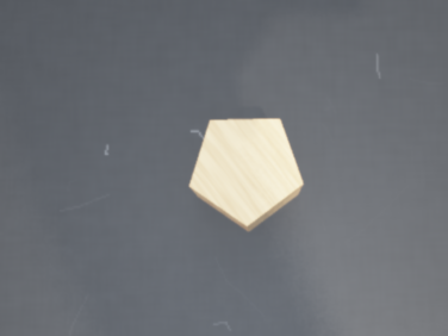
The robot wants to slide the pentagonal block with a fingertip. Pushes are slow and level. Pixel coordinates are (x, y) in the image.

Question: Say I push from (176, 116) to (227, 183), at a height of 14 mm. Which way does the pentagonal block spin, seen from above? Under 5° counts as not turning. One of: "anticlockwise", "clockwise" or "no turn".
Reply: anticlockwise
